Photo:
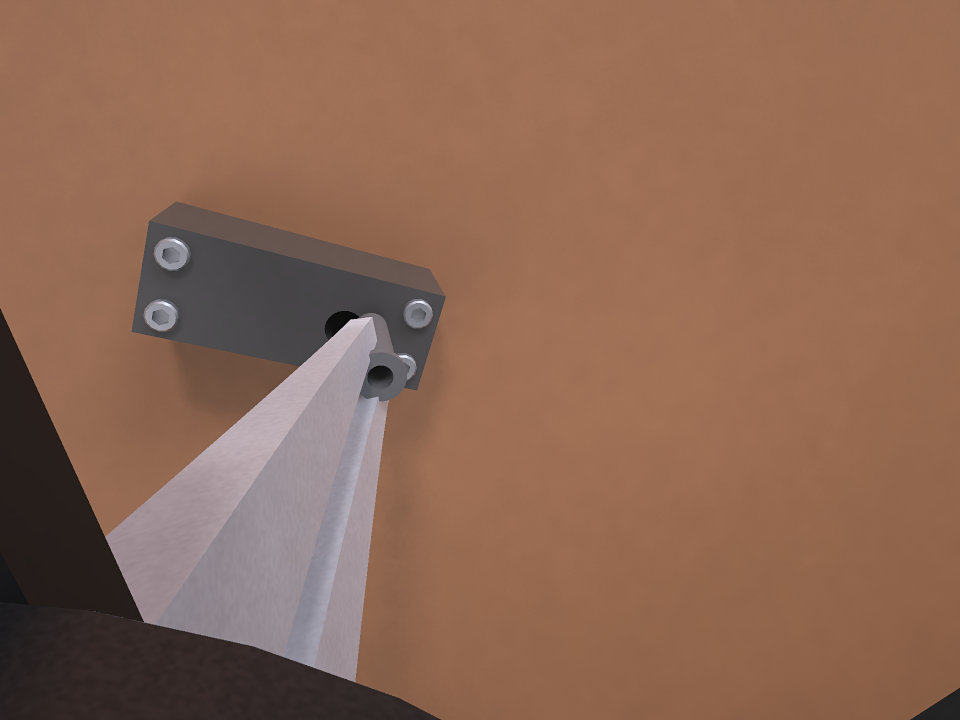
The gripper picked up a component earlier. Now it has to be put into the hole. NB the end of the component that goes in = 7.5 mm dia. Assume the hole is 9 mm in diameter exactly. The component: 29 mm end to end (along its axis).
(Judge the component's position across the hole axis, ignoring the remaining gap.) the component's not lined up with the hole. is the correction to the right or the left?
to the left
